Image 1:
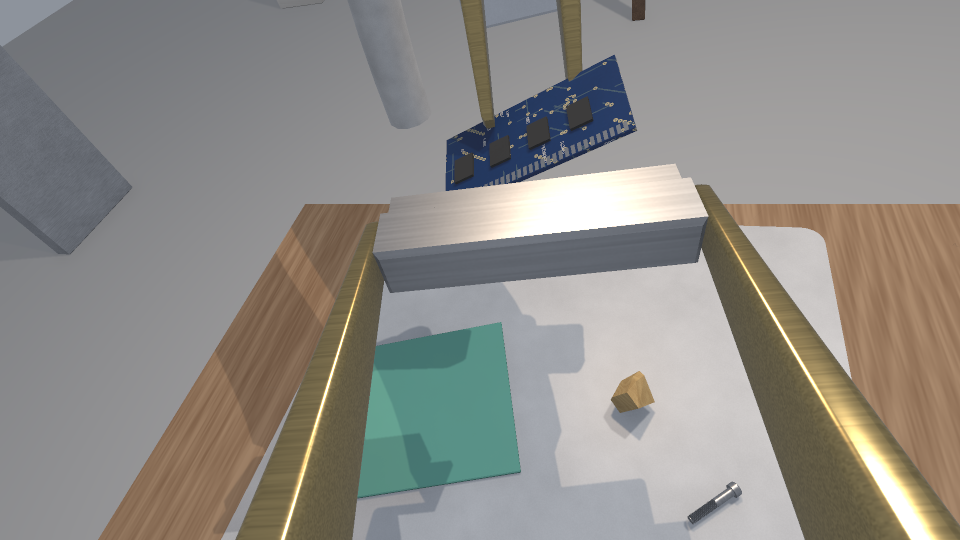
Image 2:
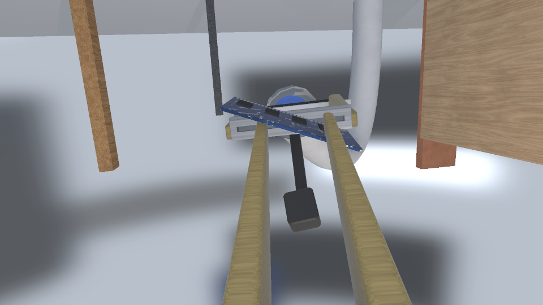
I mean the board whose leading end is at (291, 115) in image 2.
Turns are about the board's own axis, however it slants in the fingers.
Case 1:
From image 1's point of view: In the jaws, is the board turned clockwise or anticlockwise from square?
Anticlockwise
